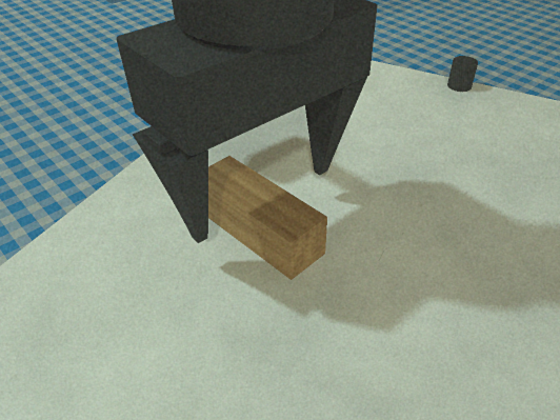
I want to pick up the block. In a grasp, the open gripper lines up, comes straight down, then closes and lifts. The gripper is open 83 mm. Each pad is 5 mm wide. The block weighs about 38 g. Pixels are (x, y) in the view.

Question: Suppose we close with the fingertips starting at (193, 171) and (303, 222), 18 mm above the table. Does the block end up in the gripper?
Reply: No
